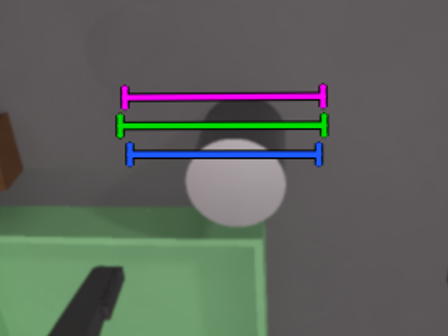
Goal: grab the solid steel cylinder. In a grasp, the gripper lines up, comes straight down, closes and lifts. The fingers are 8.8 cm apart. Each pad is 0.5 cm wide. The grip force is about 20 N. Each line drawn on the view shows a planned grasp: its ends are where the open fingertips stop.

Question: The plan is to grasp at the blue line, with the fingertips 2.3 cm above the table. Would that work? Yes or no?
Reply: Yes
